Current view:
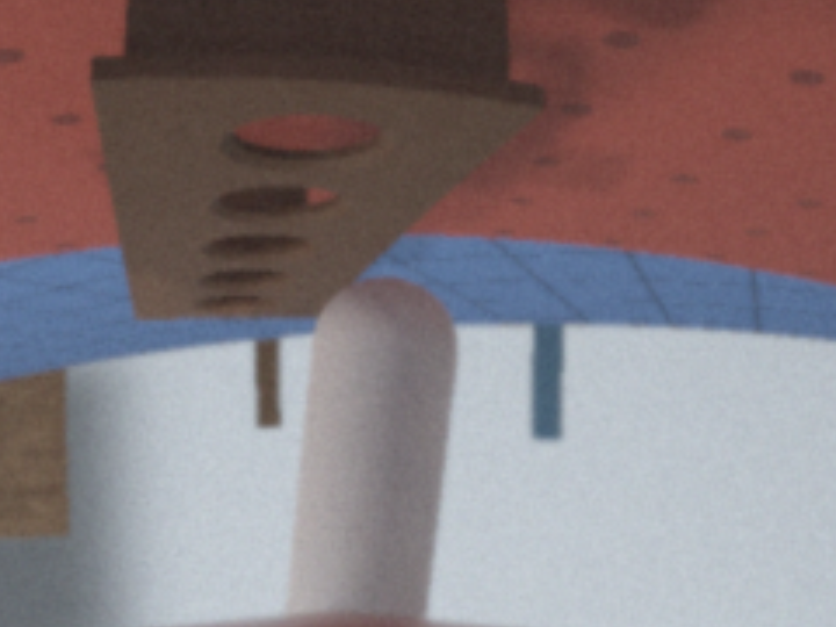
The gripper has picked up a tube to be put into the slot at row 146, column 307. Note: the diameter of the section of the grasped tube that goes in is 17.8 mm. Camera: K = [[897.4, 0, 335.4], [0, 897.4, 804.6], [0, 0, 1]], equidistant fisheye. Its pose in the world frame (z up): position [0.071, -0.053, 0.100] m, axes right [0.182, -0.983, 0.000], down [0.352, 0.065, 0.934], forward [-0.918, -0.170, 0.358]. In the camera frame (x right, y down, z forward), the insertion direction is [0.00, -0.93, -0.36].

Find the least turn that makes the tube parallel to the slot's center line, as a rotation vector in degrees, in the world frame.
[6, 1, 0]

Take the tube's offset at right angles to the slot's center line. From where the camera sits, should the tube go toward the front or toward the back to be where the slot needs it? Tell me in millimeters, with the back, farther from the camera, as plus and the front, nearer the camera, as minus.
+10 mm

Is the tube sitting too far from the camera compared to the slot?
No

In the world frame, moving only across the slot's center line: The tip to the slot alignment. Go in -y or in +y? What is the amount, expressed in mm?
+y, 9 mm

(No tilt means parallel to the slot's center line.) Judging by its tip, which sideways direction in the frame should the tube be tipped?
Left

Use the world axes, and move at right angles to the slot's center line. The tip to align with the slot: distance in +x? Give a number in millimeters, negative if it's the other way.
-12
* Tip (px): (392, 280)
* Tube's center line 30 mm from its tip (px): (367, 514)
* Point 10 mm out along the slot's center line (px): (307, 211)
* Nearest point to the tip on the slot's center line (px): (307, 296)
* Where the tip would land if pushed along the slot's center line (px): (392, 118)
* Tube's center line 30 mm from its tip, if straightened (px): (391, 515)
